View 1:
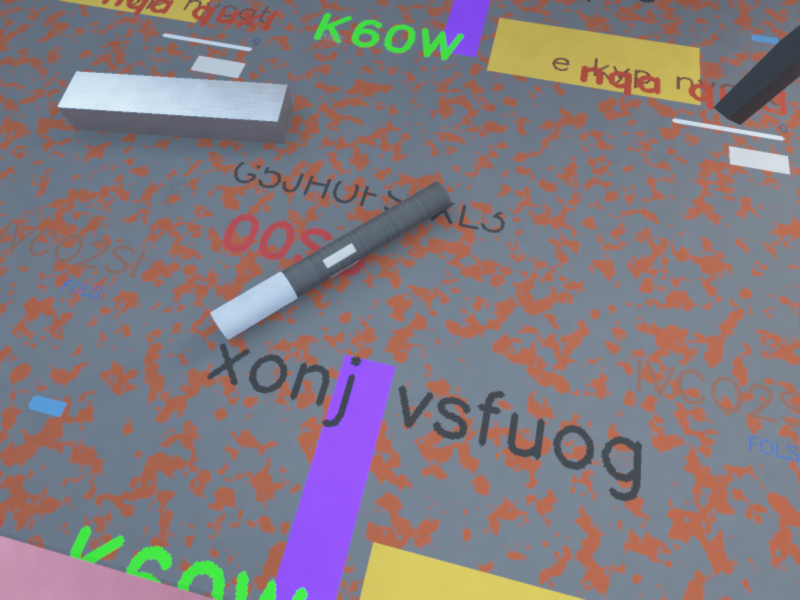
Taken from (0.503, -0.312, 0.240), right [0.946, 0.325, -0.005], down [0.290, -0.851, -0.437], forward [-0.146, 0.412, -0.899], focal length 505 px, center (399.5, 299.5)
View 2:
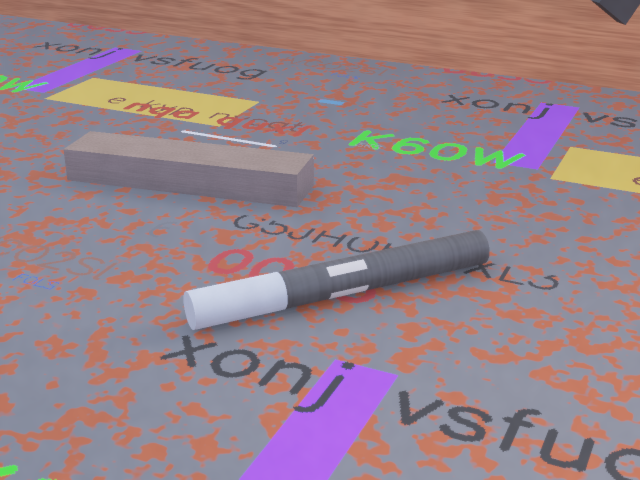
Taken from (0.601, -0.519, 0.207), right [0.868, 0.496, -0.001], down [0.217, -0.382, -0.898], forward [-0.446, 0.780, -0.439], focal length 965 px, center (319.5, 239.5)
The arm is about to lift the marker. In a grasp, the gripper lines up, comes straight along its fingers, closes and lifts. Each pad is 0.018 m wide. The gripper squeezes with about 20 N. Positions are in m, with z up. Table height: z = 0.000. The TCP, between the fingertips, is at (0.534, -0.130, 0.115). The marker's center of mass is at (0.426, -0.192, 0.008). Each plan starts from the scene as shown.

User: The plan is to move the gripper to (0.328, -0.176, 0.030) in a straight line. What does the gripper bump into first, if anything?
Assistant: Nothing

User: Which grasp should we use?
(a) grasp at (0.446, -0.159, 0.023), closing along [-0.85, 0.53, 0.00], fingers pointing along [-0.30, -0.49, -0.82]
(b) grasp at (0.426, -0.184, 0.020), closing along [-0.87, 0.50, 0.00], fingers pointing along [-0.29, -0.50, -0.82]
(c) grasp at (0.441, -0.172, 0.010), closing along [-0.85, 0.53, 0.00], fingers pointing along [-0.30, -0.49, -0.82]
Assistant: (c)

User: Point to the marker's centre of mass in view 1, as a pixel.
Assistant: (337, 256)

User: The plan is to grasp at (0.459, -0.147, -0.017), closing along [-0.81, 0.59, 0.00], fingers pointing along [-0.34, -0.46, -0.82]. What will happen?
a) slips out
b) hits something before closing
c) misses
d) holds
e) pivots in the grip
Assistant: b

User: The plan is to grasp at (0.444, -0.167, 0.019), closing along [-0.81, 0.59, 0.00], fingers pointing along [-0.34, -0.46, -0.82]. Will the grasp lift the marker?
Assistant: No.

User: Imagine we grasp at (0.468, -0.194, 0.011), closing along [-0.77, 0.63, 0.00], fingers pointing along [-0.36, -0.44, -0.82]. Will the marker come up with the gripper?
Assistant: No.
